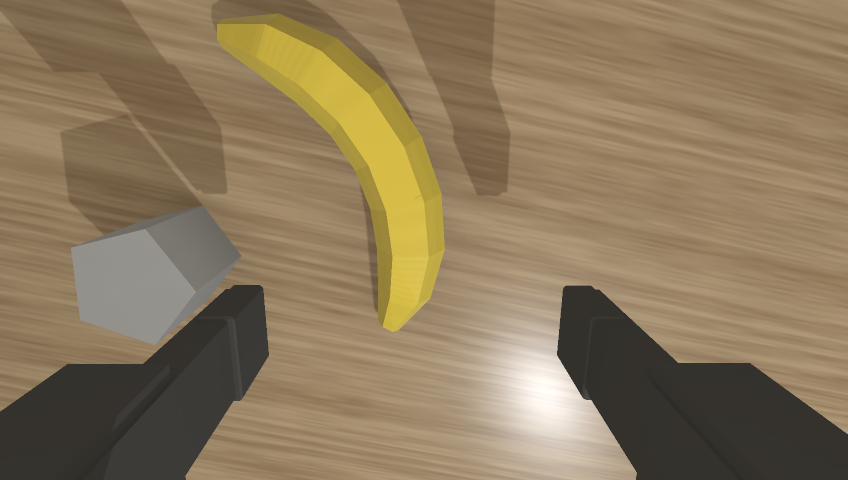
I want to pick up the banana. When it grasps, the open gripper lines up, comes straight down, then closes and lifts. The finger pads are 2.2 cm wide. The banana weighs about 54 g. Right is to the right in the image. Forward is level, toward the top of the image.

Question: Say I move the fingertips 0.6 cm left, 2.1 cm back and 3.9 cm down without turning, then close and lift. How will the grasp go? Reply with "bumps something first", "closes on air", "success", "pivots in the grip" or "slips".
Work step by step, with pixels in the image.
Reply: Open fingertips: [285, 329] and [510, 329]
Their height above the table: 1.5 cm
Way in: clear.
The fingers overlap it by 0.3 cm from their tips.
They meet a corner or a slope.
That's too steep for friction to hold.
Answer: slips
